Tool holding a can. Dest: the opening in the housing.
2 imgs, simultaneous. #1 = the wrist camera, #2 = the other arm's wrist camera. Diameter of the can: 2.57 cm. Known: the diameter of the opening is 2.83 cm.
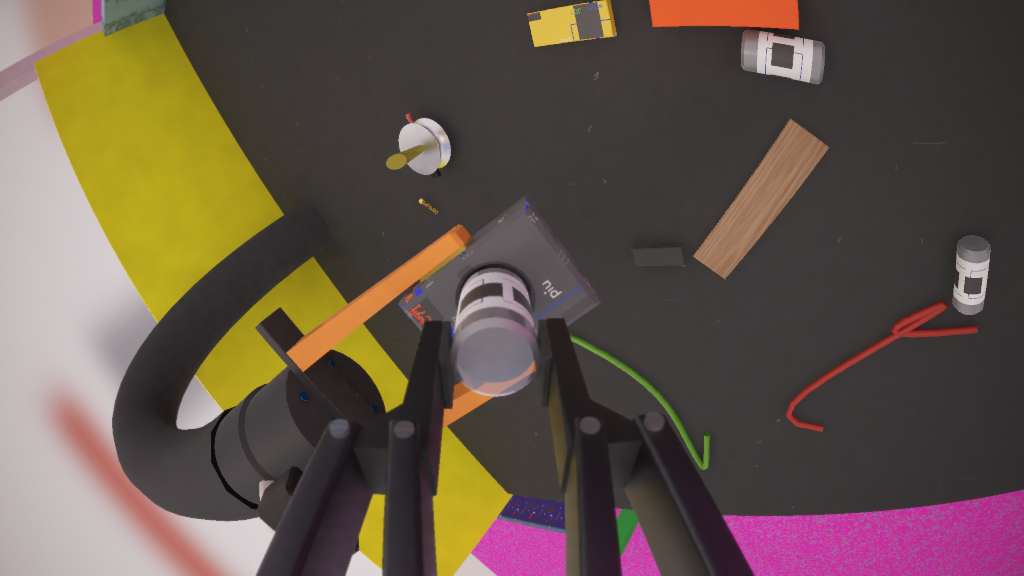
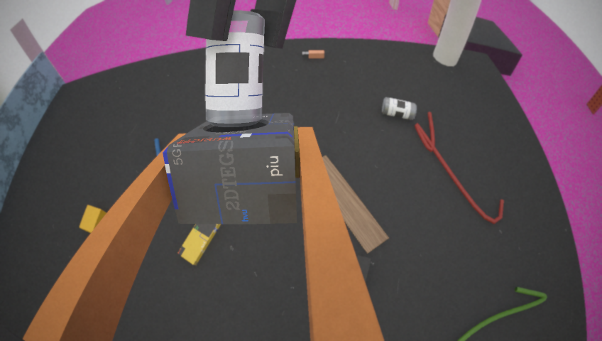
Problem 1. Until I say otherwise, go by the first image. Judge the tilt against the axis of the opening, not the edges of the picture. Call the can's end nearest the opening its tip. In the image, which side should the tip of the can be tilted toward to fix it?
Right

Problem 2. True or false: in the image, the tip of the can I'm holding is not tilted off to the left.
False

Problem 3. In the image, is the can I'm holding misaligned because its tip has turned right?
No

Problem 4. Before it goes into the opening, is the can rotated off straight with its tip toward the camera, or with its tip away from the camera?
It's rotated with its tip toward the camera.

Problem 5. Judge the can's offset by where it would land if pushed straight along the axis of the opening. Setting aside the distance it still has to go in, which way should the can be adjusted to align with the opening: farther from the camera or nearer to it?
Farther

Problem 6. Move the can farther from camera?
Yes
